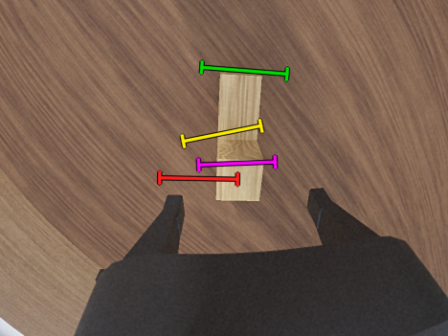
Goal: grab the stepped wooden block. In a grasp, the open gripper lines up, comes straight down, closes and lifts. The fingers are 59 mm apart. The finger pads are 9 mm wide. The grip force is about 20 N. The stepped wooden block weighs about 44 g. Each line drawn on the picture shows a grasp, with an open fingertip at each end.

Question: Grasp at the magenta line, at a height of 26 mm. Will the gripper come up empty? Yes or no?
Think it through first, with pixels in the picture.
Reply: Open fingertips: (198, 164) and (275, 161)
Way in: clear.
The fingers overlap it by 26 mm from their tips.
Width at the pads: 31 mm
Once gripped, the pads press on it head-on.
Weight: about 44 g
Center of mass: (237, 146), 12 mm horizontally from the middle of where it's gripped
The pads can hold that.
Answer: No
